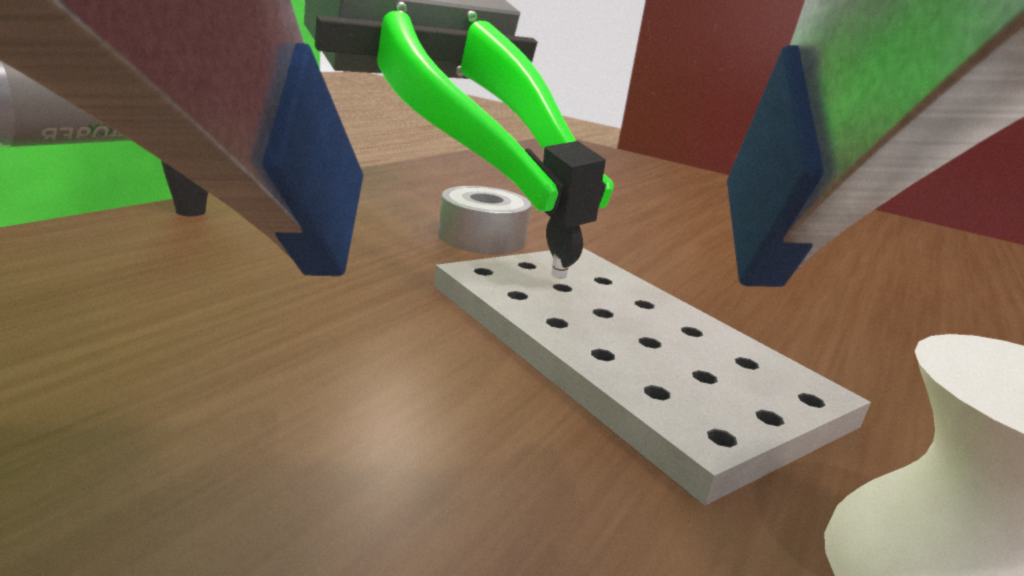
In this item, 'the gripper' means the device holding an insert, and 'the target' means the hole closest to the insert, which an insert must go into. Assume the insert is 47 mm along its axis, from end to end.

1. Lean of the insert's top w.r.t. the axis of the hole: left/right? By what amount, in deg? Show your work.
Tip at (559, 274)
30 mm back along its center line: (568, 201)
If it were straight, that would be at (573, 194)
The difference has a component of 3.0 px left
At about 2.93 px/mm, that's 3.0 / 2.93 = 1.0 mm
Its top leans asin(1.0 / 30) = 2° that way, so its tip points right
Final answer: Left, 2 degrees
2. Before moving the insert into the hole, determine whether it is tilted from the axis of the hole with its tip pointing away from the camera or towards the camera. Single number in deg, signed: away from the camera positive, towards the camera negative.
13
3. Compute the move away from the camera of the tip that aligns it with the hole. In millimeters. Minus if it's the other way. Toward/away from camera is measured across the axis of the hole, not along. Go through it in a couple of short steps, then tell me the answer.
Tip at (559, 274), hole at (562, 287)
Gap along the axis ≈ 4.7 mm
Pushed straight in, it lands at (557, 286)
Its miss has a component of 0.9 px away from the camera
Scale that way ≈ 1.04 px/mm
Offset = 0.9 / 1.04 = 0.9 mm
Final answer: -0.9
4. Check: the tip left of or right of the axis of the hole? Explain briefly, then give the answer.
Tip at (559, 274), hole at (562, 287)
Gap along the axis ≈ 4.7 mm
Pushed straight in, it lands at (557, 286)
Its miss has a component of 5.1 px left
Scale that way ≈ 2.74 px/mm
Offset = 5.1 / 2.74 = 1.9 mm
Final answer: Left
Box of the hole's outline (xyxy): [553, 284, 571, 291]
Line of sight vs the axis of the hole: 68 degrees
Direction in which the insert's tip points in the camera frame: [-0.06, 0.81, 0.59]
